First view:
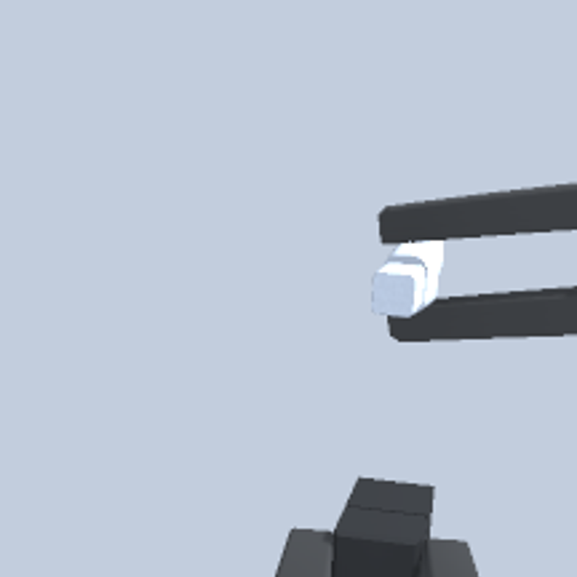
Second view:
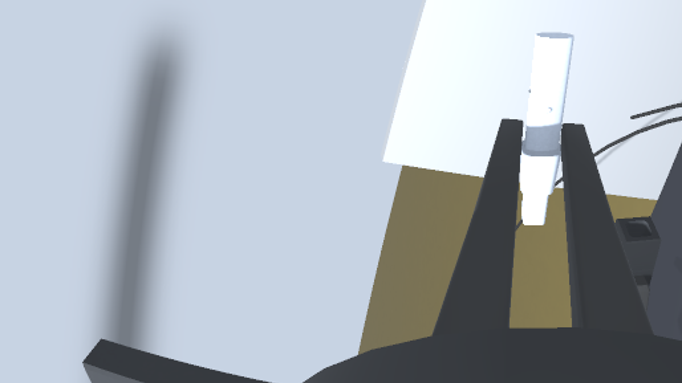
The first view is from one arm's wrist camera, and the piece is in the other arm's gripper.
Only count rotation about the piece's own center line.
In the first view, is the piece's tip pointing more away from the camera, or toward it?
toward
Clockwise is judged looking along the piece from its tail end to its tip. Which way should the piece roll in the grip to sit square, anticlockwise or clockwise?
clockwise
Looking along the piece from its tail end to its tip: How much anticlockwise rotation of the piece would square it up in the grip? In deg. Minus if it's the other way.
-9.6
